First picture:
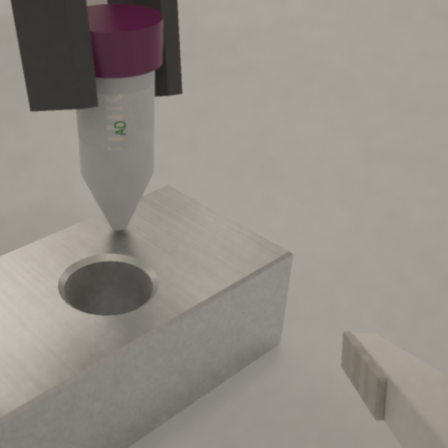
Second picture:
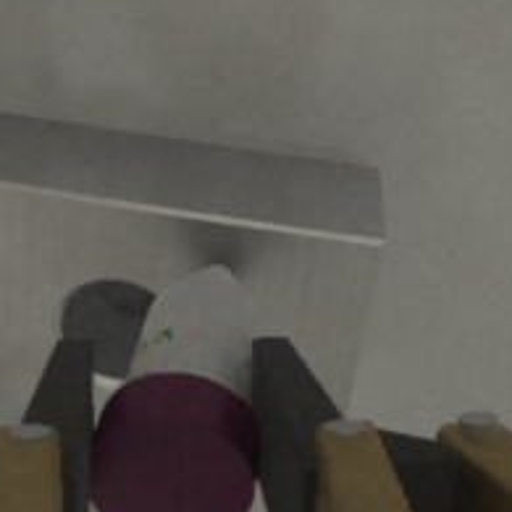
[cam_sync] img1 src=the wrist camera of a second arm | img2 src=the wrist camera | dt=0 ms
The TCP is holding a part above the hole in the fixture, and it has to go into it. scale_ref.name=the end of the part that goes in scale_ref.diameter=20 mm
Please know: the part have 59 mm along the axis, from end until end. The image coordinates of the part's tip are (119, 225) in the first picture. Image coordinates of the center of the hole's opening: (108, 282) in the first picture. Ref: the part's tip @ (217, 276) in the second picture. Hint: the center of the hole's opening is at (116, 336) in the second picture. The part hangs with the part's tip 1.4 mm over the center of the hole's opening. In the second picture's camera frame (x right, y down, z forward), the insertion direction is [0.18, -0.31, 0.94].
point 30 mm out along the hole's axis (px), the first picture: (104, 178)
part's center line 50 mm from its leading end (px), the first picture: (113, 53)
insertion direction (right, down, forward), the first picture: [0.00, 0.84, 0.54]
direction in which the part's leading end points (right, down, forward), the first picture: [0.01, 0.84, 0.55]
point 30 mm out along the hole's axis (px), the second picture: (83, 428)
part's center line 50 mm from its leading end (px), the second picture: (177, 445)
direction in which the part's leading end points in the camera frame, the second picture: [0.19, -0.31, 0.93]
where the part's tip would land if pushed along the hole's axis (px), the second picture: (218, 272)
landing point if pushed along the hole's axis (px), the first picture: (119, 229)
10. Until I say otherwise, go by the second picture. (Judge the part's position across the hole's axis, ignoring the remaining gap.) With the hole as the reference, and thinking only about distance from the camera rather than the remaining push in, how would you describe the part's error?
Closer to the camera than the target
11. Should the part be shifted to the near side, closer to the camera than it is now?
No
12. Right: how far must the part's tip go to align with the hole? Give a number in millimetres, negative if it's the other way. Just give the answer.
-15
